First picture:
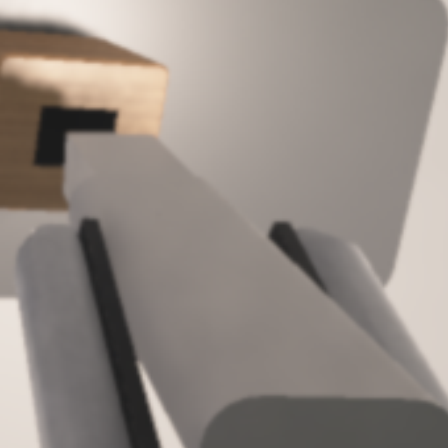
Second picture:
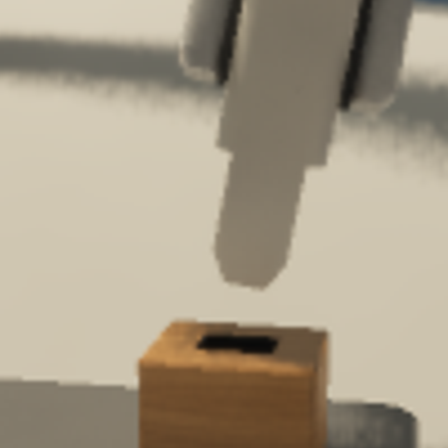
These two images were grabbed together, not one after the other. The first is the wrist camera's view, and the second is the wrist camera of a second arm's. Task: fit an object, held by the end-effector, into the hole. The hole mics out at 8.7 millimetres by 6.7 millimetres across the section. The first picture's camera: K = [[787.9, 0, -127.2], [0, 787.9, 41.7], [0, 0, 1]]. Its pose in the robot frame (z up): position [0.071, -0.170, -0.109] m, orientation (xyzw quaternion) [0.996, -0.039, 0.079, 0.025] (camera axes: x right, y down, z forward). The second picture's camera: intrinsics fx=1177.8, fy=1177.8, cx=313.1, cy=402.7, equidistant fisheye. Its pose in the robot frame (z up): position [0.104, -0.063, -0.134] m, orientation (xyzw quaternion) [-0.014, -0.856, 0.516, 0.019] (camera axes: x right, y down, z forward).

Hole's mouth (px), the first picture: (76, 137)
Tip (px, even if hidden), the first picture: (98, 151)
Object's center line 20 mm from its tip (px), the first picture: (164, 239)
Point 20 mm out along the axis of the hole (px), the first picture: (166, 209)
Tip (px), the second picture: (245, 282)
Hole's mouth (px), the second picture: (238, 343)
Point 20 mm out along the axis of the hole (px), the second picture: (241, 172)
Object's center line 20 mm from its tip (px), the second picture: (279, 109)
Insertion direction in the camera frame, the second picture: [-0.03, 0.94, 0.33]
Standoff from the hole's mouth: 7.5 mm
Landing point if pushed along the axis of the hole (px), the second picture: (244, 346)
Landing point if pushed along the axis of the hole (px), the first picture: (69, 129)

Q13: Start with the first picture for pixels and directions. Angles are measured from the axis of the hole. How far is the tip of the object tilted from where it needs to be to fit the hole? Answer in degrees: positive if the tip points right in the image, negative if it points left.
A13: +10°

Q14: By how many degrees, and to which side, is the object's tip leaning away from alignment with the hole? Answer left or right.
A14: 10 degrees, right

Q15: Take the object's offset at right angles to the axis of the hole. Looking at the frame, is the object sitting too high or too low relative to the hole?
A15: Too high

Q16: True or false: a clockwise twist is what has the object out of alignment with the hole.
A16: False

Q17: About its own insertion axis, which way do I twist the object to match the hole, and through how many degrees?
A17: Clockwise, through 5 degrees.

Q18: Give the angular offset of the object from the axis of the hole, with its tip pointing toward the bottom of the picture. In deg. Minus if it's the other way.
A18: -1

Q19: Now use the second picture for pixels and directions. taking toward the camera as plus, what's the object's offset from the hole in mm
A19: +1.1 mm

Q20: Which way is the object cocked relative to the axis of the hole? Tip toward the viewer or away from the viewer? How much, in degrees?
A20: 0°
